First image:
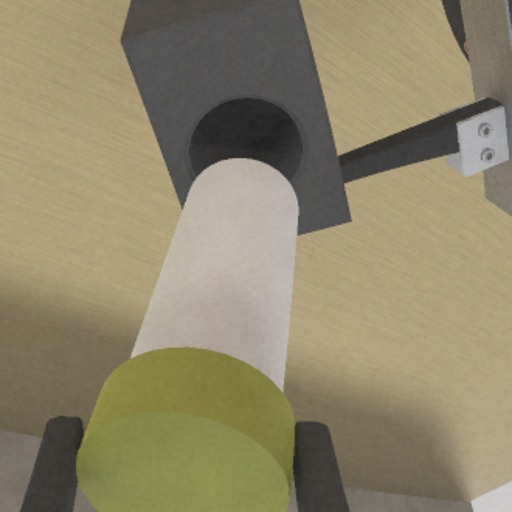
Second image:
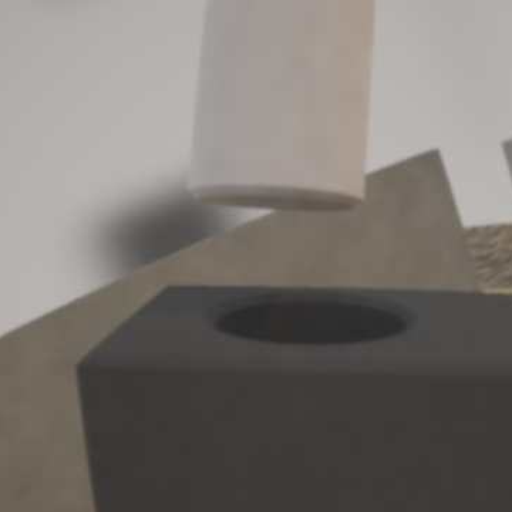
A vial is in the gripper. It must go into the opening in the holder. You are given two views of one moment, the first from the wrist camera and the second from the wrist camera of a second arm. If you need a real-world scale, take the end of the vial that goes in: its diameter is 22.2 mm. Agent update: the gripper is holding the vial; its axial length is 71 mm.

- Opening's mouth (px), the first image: [246, 153]
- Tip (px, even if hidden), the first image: [243, 206]
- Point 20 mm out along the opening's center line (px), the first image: [256, 196]
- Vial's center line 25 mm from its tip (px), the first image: [228, 276]
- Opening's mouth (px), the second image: [310, 314]
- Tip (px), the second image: [275, 203]
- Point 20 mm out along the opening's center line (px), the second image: [313, 153]
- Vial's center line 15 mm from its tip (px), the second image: [283, 89]
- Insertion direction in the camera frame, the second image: [-0.02, 0.95, 0.31]
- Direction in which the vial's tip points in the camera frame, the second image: [-0.06, 0.99, 0.14]
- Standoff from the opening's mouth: 13.5 mm
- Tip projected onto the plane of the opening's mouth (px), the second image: [275, 307]
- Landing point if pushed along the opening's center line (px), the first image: [237, 177]
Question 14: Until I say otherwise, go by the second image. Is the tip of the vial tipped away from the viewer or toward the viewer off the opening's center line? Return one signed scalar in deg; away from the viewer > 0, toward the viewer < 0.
-10
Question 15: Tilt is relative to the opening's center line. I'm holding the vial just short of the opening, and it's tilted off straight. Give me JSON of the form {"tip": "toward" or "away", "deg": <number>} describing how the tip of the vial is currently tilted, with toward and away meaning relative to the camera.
{"tip": "toward", "deg": 10}
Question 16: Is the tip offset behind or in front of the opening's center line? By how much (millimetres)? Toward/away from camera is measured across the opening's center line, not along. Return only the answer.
3.6 mm behind
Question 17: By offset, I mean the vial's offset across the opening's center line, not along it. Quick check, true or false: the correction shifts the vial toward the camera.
True
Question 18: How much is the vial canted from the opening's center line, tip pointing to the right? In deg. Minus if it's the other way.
-3
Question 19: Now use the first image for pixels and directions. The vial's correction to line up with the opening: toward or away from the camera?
Toward
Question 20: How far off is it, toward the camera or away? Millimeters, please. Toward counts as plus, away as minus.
-5.1 mm
